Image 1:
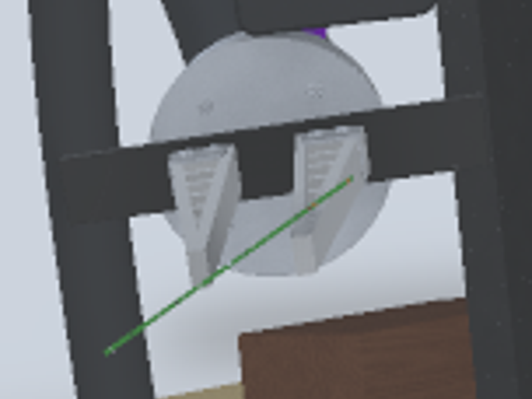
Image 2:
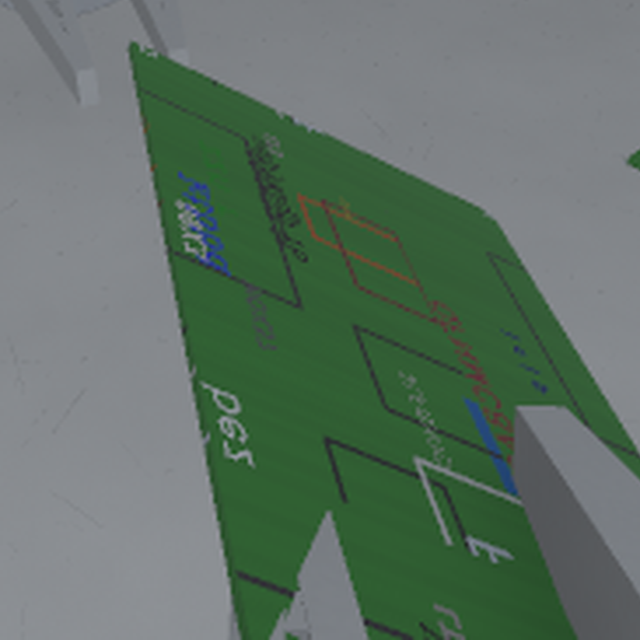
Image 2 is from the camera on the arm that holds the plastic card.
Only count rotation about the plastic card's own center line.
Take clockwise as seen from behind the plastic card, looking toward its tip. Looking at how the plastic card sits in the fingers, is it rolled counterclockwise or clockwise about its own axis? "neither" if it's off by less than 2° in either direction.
Clockwise
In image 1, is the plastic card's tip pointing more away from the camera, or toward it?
Toward
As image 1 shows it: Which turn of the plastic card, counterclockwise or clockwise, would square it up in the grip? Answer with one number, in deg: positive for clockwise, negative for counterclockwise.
+28
